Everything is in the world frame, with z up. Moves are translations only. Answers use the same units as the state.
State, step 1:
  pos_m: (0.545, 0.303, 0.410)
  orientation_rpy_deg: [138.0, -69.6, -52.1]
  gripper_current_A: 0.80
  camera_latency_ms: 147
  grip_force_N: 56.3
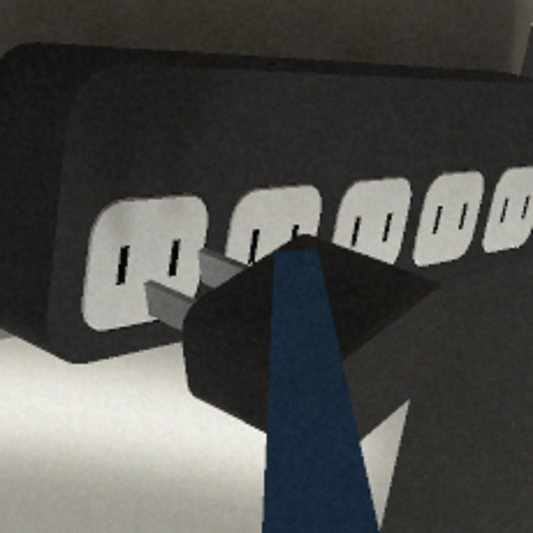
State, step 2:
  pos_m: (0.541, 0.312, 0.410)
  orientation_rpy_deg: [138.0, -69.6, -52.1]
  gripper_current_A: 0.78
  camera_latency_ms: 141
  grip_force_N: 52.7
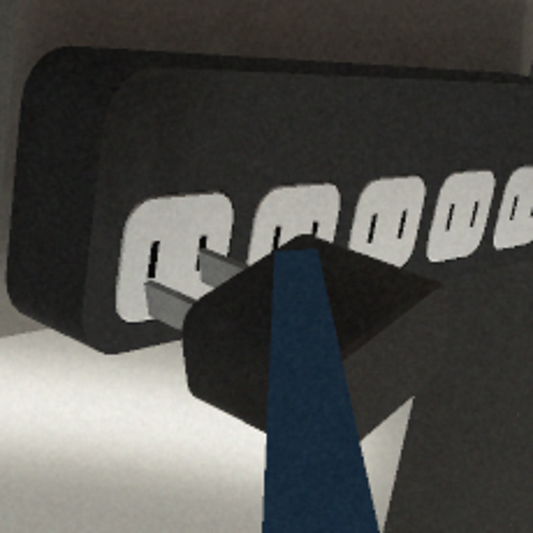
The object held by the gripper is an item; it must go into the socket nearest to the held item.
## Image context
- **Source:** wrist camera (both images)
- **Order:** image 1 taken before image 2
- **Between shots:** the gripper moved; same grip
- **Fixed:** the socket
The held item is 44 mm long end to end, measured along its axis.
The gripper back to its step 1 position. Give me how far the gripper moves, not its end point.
(0.004, -0.009, 0.000)
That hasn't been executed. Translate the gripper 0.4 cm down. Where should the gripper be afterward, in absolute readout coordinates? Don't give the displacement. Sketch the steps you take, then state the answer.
Now at (0.541, 0.312, 0.410)
Move by (0.000, 0.000, -0.004)
x: 0.541 + 0.000 = 0.541
y: 0.312 + 0.000 = 0.312
z: 0.410 - 0.004 = 0.406
Answer: (0.541, 0.312, 0.406)
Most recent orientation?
[138.0, -69.6, -52.1]
